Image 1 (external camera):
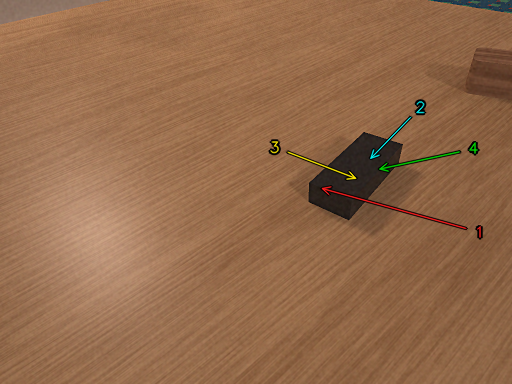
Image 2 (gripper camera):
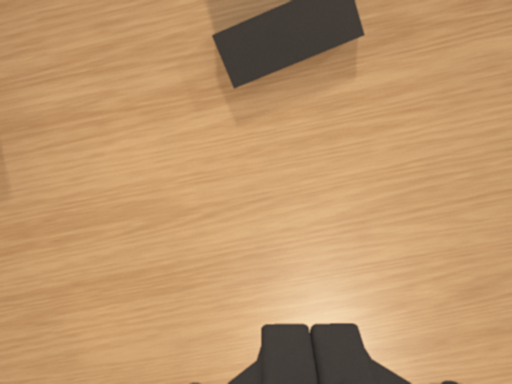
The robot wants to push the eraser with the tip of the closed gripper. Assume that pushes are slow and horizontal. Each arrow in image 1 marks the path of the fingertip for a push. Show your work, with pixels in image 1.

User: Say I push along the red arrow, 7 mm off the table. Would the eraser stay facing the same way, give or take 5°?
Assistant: Center of mass: [357, 172]
Path: [466, 228] to [322, 188]
Looking along the push, its line passes 21 mm left of the center of mass.
Pushing on the left turns it clockwise.
Answer: No.
